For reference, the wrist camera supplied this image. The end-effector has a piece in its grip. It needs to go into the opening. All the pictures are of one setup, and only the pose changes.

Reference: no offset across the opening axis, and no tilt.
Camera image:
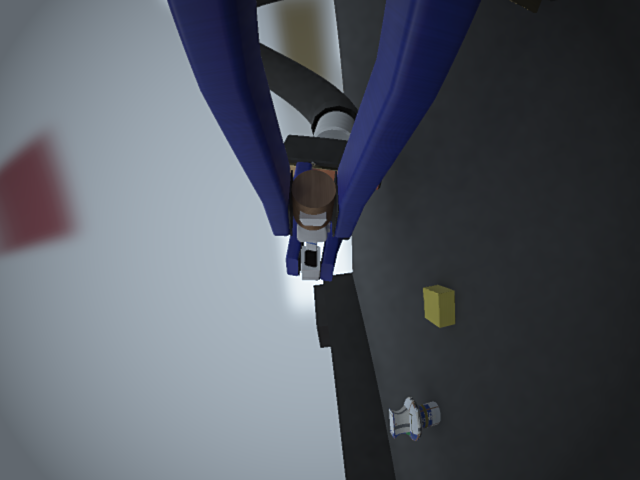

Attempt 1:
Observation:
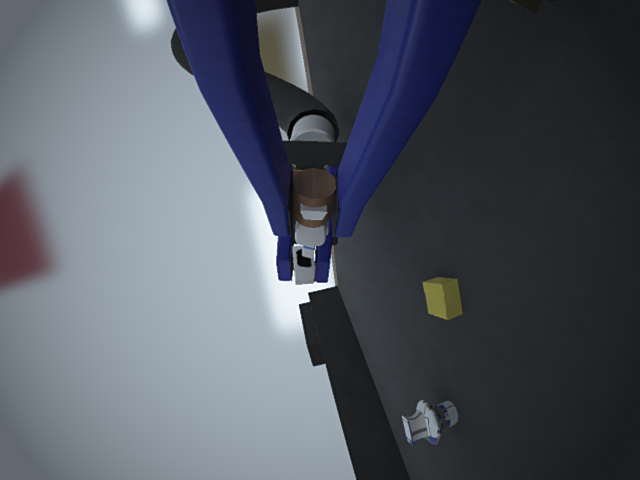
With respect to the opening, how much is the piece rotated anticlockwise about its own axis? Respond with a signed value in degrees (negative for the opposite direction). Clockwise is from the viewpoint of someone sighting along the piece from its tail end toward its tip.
-7

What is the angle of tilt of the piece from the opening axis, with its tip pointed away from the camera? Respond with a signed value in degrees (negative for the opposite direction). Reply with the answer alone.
-5

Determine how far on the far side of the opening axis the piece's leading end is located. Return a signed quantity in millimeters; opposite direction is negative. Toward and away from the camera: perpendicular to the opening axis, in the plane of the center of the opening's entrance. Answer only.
1

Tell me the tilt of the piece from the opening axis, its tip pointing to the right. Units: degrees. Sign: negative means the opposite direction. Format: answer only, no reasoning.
-1
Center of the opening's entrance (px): (303, 257)
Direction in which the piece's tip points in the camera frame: [-0.07, 0.62, 0.78]

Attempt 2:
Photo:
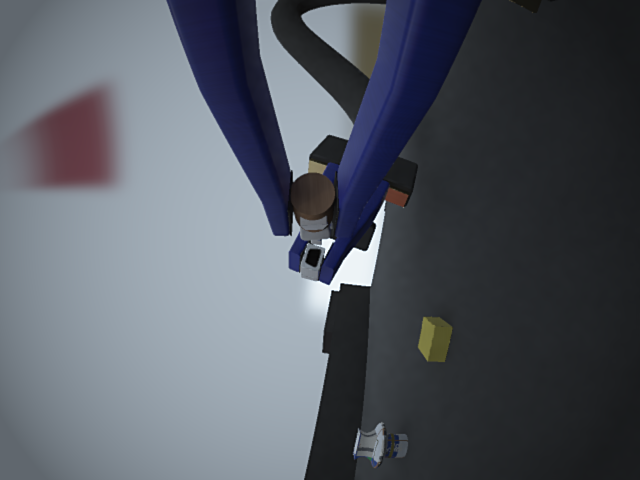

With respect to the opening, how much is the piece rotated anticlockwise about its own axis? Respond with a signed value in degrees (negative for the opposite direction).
18

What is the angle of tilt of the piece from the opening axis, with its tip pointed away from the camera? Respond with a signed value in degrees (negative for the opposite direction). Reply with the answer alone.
8

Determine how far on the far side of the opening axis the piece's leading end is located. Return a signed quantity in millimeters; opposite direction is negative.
4

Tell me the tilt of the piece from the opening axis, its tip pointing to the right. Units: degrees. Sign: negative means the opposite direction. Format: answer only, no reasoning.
4
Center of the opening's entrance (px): (313, 257)
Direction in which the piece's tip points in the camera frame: [0.05, 0.36, 0.93]
